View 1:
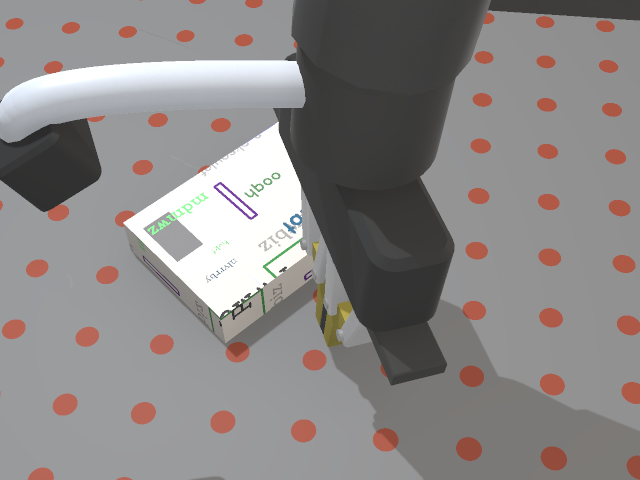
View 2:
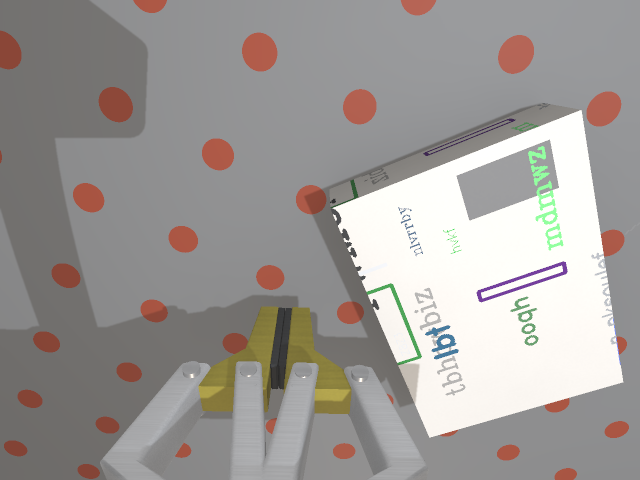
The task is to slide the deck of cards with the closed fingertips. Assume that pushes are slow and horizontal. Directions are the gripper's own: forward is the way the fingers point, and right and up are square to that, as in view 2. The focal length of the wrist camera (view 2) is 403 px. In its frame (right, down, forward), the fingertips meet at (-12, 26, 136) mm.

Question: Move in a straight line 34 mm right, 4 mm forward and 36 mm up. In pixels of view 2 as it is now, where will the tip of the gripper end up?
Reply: (397, 221)

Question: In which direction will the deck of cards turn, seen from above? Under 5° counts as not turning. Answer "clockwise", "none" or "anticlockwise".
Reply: clockwise

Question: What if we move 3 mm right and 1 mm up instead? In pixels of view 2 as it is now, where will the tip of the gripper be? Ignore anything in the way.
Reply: (293, 315)

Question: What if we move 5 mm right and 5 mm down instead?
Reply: (299, 329)

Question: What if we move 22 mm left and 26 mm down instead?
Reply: (226, 371)

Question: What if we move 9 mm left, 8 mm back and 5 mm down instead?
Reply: (254, 344)
